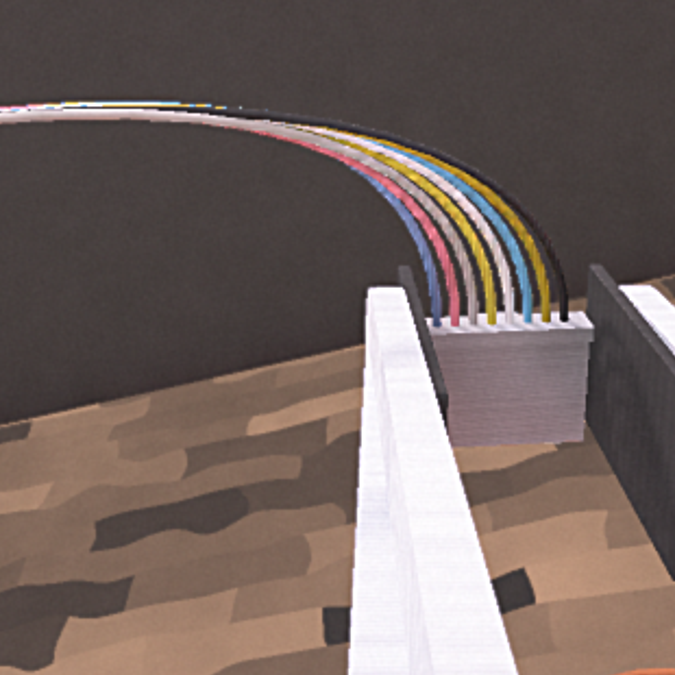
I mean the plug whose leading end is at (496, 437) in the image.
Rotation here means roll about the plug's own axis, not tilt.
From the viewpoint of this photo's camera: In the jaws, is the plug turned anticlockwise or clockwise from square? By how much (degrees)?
5.0 degrees anticlockwise

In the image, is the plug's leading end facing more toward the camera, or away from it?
Away

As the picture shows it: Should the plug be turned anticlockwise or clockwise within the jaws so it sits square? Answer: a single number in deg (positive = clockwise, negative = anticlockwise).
5.0
